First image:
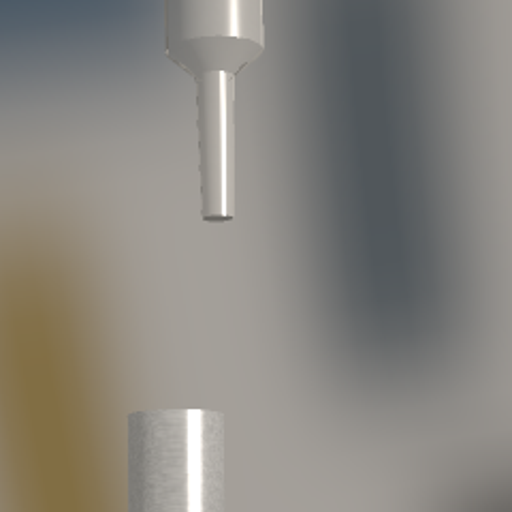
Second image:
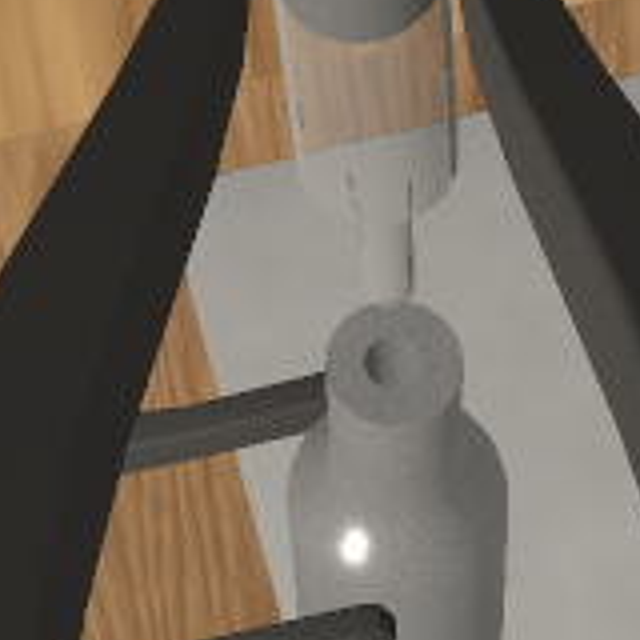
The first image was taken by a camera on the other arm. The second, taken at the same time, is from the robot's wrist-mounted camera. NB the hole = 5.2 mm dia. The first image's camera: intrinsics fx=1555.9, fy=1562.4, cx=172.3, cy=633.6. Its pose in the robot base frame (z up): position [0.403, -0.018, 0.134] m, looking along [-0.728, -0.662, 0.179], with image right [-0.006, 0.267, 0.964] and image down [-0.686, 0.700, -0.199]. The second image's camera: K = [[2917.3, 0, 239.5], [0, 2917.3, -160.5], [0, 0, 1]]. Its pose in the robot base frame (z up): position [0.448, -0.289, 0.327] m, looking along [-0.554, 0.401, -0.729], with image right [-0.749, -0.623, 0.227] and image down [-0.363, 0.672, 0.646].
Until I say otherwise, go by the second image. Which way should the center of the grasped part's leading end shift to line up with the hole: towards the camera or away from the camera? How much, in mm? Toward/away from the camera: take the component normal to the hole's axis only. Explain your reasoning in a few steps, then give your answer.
The second image: tip at [390, 286], hole at [394, 362]
The first image: tip at [217, 218], hole at [175, 415]
Let g be the gap along the axis, d the offset away from the second image's camera, and s the offset to the right in the second image
s ≈ -0.2 mm
In the second image it looks 5.9 mm out along the axis: 0.44 g + 0.9 d = 5.9
In the first image it looks 24.0 mm out along the axis: 0.99 g - 0.01 d - 0.12 s = 24.0
Solving: g = 24.2 mm, d = -5.3 mm
So: 5.3 mm away
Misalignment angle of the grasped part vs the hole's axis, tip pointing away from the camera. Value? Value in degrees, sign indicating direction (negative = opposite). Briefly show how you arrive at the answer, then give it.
If it were straight, the grasped part would be seen about 28° from end-on
It's seen about 29° from end-on
Its rear end leans 29 - 28 = 1° away from the camera, so its tip points towards the camera
So: -1
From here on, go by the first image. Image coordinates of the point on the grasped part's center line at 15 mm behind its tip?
[215, 94]
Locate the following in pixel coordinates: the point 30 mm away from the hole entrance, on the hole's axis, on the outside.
[174, 171]
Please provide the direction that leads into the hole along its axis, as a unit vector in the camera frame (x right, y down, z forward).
[0.01, 1.00, 0.02]
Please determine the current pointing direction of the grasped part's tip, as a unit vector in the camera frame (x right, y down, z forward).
[0.02, 1.00, 0.05]
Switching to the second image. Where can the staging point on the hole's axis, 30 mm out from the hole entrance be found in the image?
[389, 189]
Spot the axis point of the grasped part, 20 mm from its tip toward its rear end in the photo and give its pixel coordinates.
[377, 155]
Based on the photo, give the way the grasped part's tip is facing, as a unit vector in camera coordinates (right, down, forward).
[0.09, 0.60, 0.79]
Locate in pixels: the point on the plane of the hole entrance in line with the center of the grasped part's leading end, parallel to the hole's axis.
[393, 419]
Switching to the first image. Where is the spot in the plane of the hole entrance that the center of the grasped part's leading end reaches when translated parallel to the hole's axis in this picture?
[218, 414]
